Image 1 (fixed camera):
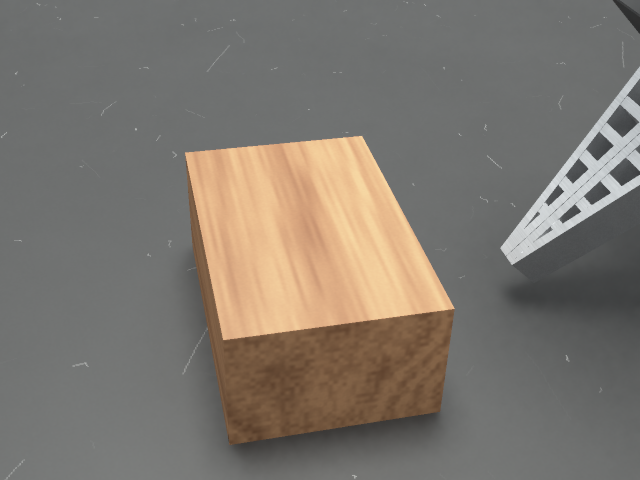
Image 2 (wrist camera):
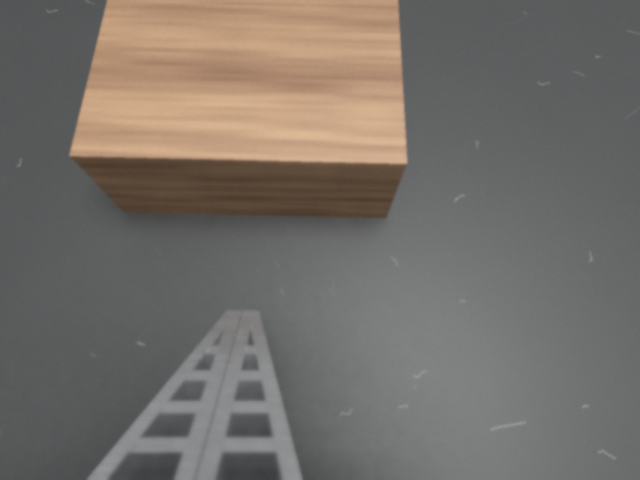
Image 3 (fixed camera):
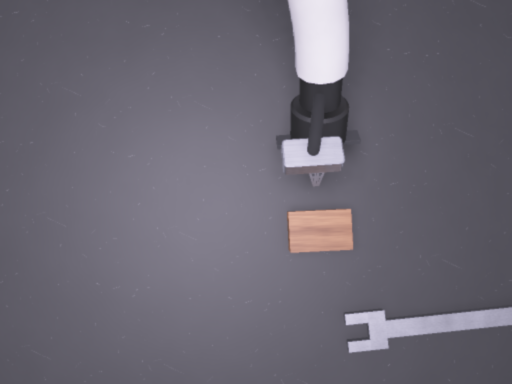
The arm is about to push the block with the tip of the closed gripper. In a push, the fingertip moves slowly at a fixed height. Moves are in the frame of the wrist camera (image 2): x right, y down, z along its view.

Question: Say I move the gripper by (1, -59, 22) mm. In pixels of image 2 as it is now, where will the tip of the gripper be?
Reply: (257, 129)

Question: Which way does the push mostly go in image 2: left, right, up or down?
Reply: up

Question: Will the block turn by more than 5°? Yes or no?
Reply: No

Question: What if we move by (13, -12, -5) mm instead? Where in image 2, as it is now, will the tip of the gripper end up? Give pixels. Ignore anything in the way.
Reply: (293, 284)

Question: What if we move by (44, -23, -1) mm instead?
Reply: (410, 241)

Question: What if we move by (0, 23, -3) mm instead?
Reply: (242, 420)

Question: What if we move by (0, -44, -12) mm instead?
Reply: (235, 154)

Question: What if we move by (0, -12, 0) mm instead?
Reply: (243, 283)
